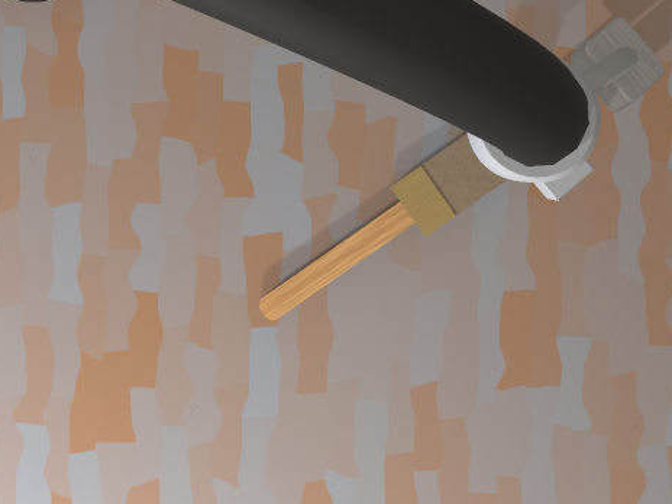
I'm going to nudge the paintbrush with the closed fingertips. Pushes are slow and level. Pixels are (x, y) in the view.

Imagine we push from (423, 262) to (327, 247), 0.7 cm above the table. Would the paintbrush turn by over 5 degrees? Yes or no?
Yes
